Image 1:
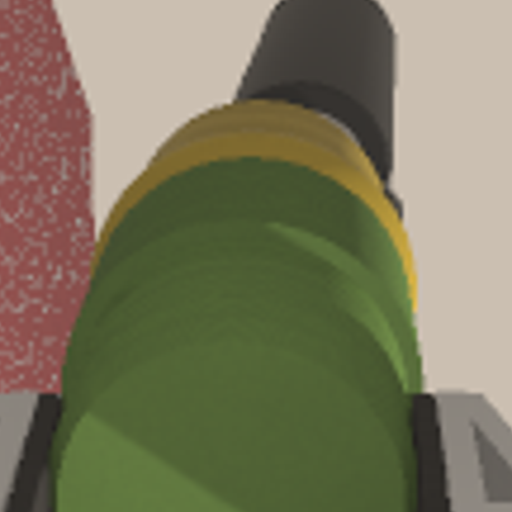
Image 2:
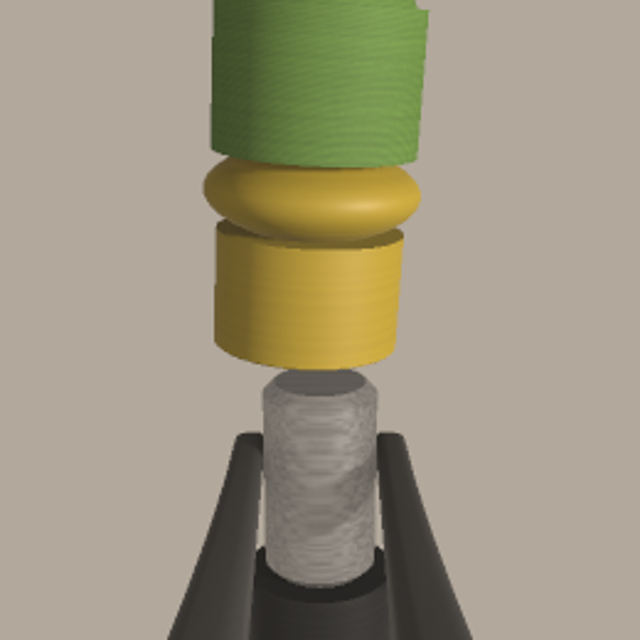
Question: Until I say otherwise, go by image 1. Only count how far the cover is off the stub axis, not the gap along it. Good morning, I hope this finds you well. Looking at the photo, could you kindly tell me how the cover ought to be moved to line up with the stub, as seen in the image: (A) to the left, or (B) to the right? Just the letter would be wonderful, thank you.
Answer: B

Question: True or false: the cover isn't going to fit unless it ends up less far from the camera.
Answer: False

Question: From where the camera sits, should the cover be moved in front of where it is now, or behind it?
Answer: behind

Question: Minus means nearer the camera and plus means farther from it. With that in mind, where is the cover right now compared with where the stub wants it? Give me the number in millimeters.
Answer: -4 mm

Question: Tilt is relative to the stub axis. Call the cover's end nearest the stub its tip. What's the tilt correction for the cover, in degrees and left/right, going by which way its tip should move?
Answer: 3° right

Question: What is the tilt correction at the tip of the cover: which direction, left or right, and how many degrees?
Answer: Right, 3°

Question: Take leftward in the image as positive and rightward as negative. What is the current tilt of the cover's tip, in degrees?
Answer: 3°
